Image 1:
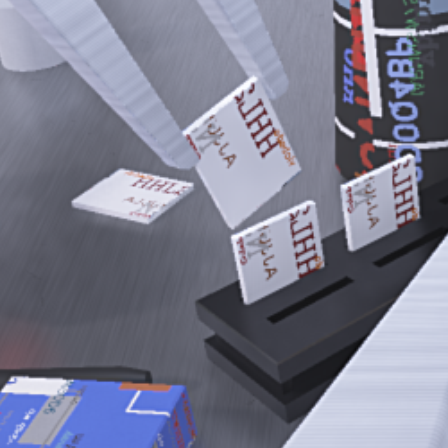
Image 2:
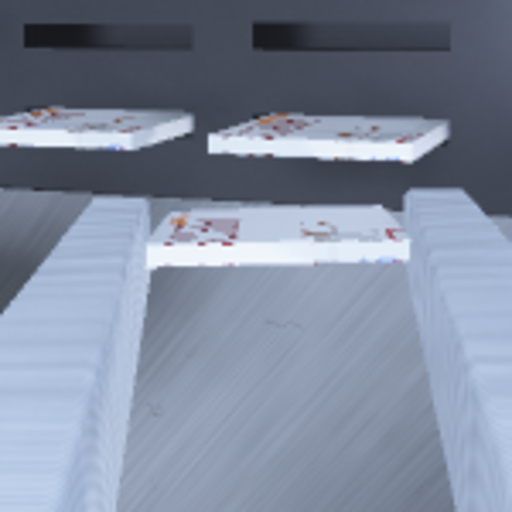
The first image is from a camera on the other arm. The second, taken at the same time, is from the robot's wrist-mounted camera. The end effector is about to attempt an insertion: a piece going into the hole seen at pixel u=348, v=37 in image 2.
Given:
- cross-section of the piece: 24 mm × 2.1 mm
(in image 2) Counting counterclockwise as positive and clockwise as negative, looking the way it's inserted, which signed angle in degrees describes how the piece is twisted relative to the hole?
2°

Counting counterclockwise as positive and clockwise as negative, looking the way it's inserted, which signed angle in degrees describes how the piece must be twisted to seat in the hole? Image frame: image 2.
-2°

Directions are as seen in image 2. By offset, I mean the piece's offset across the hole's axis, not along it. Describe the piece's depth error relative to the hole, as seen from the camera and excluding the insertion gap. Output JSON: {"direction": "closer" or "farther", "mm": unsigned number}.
{"direction": "farther", "mm": 10}

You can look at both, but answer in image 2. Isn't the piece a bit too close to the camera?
No

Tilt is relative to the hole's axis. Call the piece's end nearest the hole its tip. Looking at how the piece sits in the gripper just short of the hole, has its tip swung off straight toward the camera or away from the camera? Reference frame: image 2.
Its tip has swung 18° away from the camera.

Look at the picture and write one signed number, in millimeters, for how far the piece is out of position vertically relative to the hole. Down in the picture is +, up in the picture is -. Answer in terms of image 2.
+17 mm
